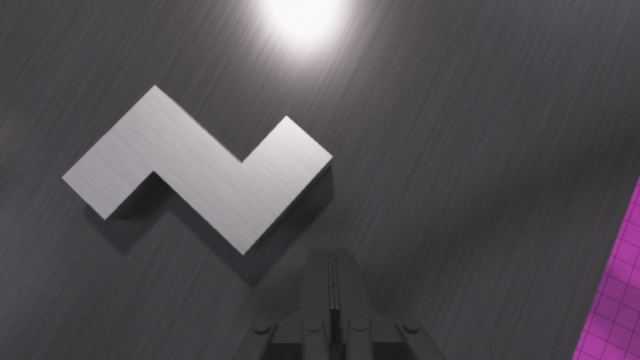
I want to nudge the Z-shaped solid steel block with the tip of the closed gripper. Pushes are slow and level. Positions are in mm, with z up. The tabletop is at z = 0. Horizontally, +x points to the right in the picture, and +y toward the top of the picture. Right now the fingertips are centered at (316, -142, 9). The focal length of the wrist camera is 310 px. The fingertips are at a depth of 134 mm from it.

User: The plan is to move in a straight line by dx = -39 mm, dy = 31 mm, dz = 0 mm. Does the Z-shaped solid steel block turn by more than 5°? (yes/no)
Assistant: no

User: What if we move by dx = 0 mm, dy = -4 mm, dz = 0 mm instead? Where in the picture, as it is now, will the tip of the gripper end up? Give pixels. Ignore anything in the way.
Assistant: (331, 279)
